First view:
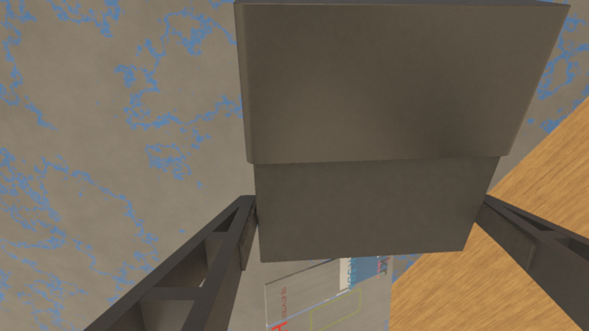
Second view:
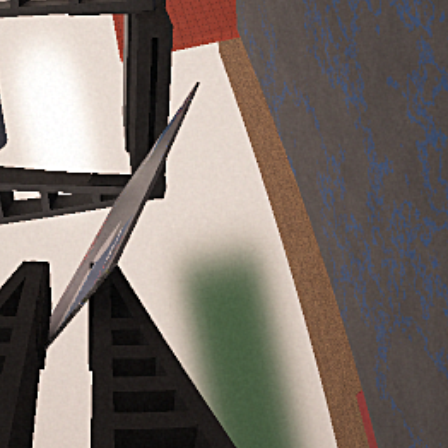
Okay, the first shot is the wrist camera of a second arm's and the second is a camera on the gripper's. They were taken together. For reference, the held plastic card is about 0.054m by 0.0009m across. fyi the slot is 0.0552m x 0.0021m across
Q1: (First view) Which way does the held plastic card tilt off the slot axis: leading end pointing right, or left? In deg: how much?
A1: 6° left
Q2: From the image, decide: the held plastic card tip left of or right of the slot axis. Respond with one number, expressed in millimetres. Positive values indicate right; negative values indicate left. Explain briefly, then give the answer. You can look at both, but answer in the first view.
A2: Leading end at [337, 257], slot at [360, 244]
Gap along the axis ≈ 6.4 mm
Pushed straight in, it lands at [338, 243]
Its miss has a component of 21.4 px left
Scale that way ≈ 3.16 px/mm
Offset = 21.4 / 3.16 = 6.8 mm
So: -6.8
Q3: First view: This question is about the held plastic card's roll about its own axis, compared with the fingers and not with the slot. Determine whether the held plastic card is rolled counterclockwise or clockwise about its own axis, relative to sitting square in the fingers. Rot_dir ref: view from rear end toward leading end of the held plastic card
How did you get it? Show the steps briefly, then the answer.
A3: Across its leading end, its midline runs from [268, 283] to [390, 237]
Square in the fingers, that would run from [260, 262] to [412, 252]
So it's rolled about 28° clockwise
So: Clockwise
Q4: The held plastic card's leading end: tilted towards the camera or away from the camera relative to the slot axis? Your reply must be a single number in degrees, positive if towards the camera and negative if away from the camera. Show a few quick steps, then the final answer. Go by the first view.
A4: Leading end at [337, 257]
20 mm back along its center line: [336, 309]
If it were straight, that would be at [333, 295]
The difference has a component of 14.3 px towards the camera
At about 2.42 px/mm, that's 14.3 / 2.42 = 5.9 mm
Its rear end leans asin(5.9 / 20) = 17° that way, so its leading end points away from the camera
So: -17
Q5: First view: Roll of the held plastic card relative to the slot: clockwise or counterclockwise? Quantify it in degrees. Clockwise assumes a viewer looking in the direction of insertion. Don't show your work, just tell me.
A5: 28° clockwise
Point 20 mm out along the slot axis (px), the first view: [353, 284]
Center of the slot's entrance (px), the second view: [152, 118]
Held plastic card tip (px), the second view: [155, 146]
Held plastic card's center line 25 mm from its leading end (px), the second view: [134, 186]
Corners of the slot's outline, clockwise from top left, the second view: [151, 38], [158, 38], [151, 188], [145, 188]
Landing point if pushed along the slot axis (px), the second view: [153, 137]
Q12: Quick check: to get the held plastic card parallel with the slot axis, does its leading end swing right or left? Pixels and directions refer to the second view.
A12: Left
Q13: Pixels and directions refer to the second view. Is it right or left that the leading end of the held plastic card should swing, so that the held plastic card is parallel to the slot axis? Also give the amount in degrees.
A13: 18° left
